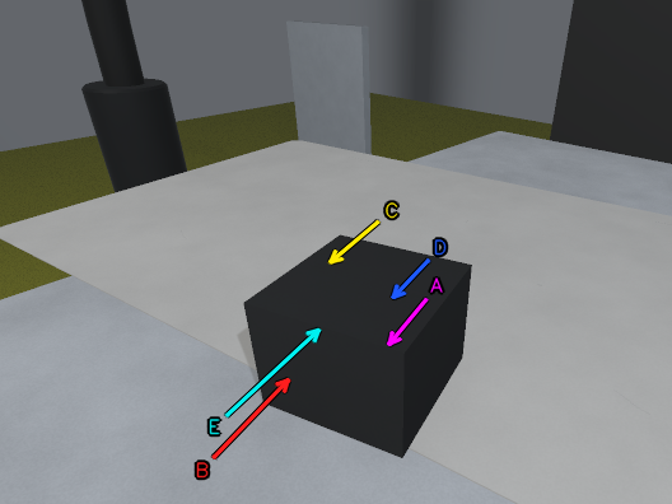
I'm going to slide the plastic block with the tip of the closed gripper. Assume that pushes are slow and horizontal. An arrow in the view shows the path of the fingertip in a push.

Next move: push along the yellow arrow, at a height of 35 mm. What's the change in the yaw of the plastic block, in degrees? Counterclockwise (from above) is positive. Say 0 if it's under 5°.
22
